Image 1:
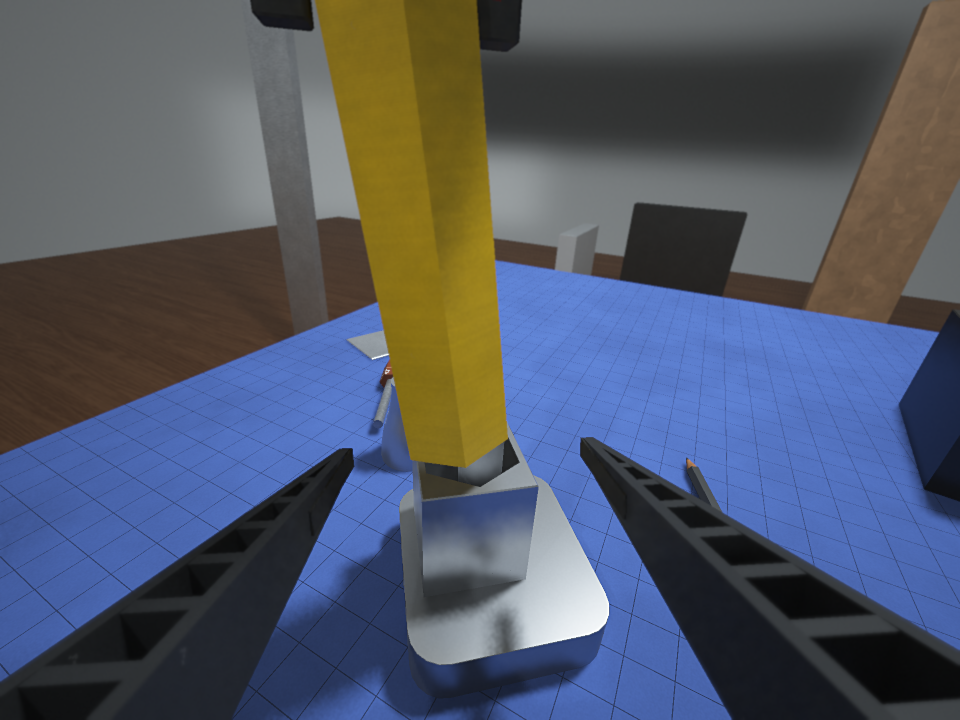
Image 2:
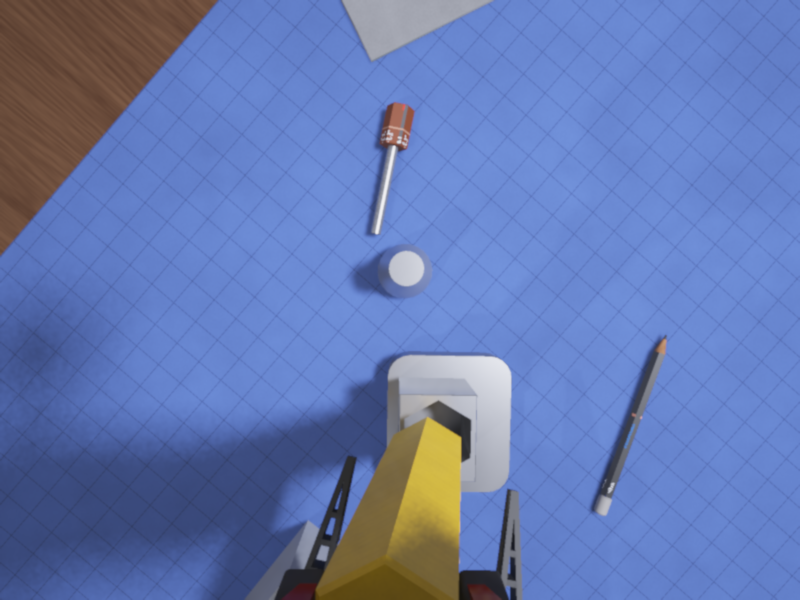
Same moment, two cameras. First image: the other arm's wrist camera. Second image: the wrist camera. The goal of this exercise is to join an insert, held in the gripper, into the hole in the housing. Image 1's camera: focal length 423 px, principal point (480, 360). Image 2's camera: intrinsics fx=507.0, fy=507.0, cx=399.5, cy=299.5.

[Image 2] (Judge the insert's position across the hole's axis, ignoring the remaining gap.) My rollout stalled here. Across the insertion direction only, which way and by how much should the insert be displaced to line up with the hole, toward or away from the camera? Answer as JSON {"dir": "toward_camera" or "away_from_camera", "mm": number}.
{"dir": "toward_camera", "mm": 2.9}
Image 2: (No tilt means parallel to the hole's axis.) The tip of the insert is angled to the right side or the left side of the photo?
It is angled to the right side.
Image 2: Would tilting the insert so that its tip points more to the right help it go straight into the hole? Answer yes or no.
no
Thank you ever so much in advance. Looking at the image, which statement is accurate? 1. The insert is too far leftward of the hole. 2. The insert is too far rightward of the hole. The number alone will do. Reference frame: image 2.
1
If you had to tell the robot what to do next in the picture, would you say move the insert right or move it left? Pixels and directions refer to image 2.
I'd say move it right.
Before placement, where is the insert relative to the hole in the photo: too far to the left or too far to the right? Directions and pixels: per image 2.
It's too far to the left.
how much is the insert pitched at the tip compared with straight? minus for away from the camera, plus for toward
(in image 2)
-3°
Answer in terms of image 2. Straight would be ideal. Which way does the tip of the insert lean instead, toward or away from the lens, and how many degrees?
Away from the lens, 3°
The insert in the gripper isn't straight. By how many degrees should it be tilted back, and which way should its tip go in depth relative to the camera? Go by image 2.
3°, tip toward the camera
